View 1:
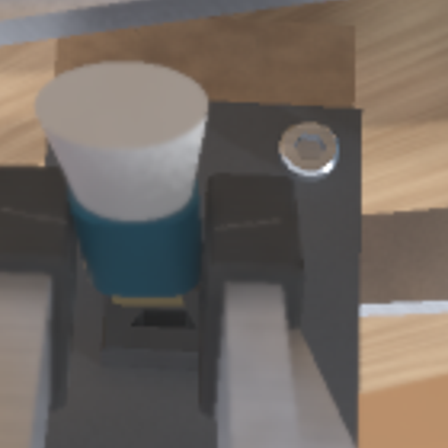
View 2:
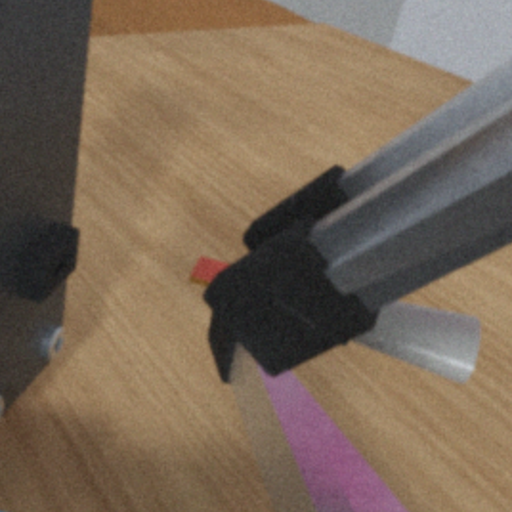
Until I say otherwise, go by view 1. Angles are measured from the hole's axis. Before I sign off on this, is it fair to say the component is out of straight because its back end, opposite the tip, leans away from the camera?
Yes

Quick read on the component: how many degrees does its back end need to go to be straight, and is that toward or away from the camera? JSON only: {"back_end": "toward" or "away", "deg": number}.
{"back_end": "toward", "deg": 2}

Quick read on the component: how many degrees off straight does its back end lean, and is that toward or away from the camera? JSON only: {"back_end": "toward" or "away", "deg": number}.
{"back_end": "away", "deg": 2}

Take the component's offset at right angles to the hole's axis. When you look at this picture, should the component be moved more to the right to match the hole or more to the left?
right

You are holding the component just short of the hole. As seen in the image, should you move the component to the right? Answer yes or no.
Yes

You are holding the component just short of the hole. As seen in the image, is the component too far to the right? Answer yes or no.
No

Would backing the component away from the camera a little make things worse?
No

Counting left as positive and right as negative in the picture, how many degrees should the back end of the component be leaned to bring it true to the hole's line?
-4°
